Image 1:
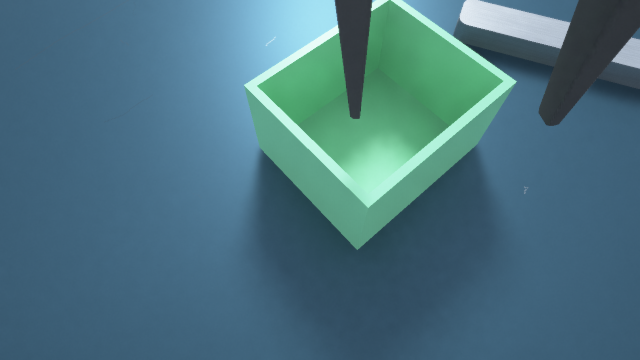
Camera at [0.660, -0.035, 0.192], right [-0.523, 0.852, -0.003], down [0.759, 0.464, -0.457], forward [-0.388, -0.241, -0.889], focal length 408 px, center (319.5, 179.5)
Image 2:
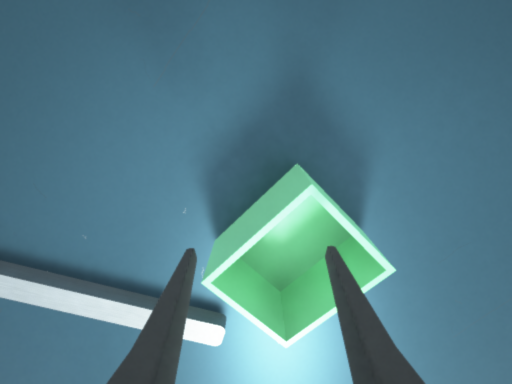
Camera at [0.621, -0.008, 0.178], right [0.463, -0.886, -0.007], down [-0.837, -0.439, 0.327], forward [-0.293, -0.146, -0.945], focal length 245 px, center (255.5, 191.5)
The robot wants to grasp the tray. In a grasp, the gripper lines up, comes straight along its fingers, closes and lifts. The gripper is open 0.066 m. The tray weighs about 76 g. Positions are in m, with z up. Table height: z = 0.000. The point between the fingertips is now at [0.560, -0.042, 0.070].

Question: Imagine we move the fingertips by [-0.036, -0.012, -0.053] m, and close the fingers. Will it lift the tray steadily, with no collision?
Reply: Yes

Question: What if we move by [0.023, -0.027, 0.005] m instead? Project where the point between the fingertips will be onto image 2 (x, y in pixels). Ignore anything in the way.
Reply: [333, 243]

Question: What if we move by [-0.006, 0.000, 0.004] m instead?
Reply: [255, 264]
